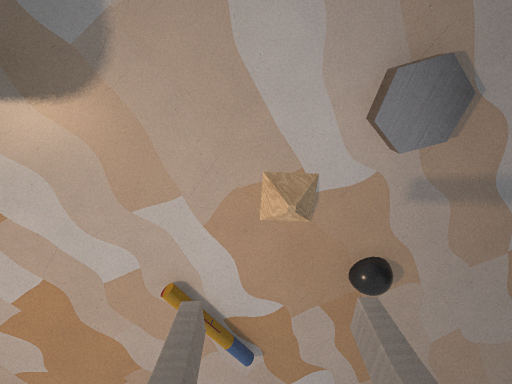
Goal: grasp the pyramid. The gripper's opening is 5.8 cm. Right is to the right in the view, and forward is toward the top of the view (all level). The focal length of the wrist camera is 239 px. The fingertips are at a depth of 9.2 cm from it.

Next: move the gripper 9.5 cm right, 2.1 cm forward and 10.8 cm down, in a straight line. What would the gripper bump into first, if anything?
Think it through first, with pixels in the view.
Path of the gripper's tip: (279, 315) to (387, 168)
Height above the table: 12.0 cm to 1.2 cm
Nothing is in the way.
Answer: Nothing
